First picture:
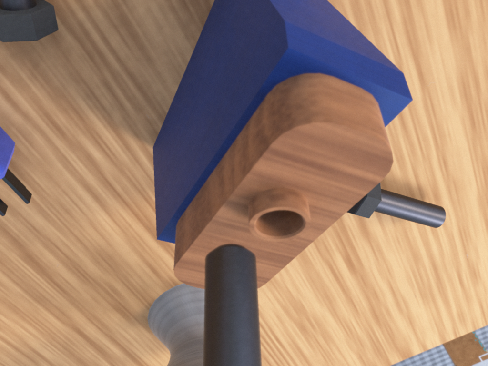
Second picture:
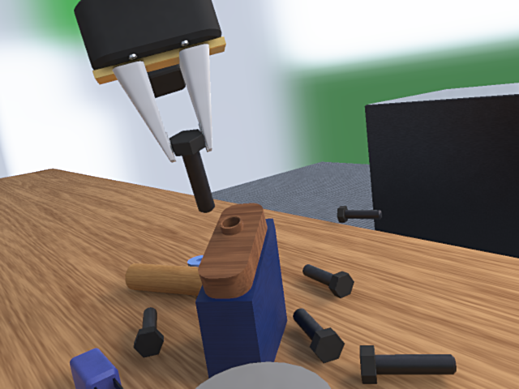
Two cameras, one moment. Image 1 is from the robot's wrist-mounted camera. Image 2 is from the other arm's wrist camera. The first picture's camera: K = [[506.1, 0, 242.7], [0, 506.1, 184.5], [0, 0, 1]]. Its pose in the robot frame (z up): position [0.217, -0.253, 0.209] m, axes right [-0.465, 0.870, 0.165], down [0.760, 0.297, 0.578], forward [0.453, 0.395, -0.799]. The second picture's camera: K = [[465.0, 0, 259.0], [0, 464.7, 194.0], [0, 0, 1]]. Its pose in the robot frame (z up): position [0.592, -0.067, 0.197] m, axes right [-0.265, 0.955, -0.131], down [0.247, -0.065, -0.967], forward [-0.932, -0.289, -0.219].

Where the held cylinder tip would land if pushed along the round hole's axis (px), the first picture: [229, 213]
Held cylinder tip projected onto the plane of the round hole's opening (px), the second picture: [211, 223]
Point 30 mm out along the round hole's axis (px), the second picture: [221, 186]
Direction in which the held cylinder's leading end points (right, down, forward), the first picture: [-0.03, -0.78, 0.62]
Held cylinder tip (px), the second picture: [207, 209]
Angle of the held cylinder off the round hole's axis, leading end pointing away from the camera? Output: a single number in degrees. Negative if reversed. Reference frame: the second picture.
0.0
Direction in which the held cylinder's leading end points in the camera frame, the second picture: [0.19, 0.85, 0.49]
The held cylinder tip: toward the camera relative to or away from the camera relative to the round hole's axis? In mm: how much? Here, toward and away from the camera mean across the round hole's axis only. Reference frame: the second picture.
Away, 5 mm
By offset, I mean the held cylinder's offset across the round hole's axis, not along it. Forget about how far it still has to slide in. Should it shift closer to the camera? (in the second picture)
Yes
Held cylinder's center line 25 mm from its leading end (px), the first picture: [232, 351]
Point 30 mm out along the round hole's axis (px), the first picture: [289, 330]
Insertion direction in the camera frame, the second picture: [0.19, 0.85, 0.49]
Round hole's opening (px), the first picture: [279, 225]
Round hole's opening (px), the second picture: [230, 221]
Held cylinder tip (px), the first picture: [230, 252]
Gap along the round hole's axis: 12 mm
